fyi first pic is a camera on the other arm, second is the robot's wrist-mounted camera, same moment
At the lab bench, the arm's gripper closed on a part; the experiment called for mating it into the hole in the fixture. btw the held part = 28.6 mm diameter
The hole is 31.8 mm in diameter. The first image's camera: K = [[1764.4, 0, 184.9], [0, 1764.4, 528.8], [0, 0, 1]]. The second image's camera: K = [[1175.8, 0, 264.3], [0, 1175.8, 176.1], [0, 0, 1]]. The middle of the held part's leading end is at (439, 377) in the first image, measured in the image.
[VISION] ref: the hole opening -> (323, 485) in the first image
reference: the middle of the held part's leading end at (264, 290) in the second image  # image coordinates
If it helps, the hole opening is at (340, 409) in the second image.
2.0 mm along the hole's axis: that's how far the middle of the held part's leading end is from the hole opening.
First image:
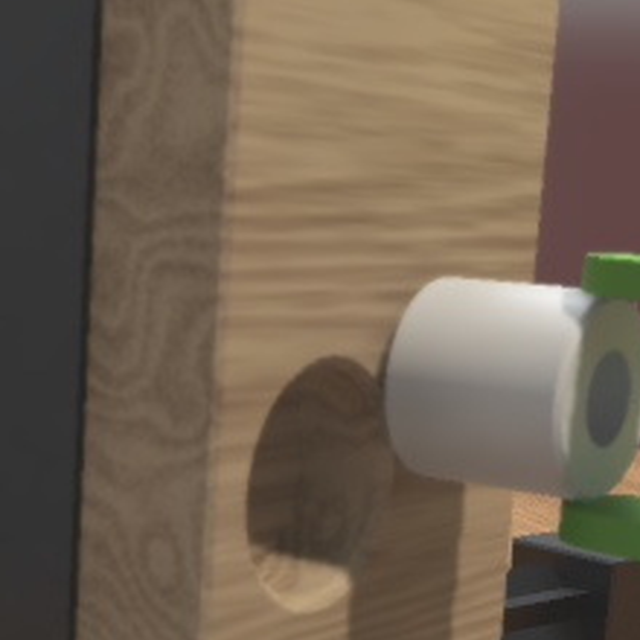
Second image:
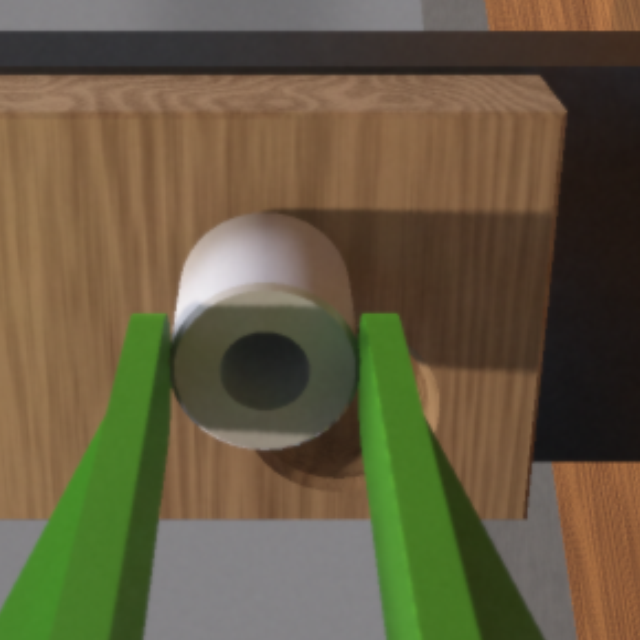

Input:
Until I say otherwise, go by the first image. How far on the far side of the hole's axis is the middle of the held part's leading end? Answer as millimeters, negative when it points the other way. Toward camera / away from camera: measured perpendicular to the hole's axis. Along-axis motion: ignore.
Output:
+22.3

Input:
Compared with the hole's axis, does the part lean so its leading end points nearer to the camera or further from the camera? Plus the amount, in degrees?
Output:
0°

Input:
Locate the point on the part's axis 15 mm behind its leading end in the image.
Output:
(532, 389)

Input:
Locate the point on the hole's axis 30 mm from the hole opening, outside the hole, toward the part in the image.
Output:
(522, 520)

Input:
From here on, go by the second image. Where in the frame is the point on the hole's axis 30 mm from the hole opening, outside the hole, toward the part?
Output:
(352, 516)

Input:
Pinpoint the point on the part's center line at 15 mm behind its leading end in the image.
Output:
(264, 333)

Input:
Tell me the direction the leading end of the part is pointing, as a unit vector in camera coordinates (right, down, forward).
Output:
[0.00, -0.36, 0.93]

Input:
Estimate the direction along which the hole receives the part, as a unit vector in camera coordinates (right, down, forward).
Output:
[0.00, -0.36, 0.93]

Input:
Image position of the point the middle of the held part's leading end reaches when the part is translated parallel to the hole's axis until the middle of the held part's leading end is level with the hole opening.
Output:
(264, 285)

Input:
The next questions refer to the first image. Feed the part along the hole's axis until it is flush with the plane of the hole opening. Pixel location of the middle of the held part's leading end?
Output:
(427, 375)

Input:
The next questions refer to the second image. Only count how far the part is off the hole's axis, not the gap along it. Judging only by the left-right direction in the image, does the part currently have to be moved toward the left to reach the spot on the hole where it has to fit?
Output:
No

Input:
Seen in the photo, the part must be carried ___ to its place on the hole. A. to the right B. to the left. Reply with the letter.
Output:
A
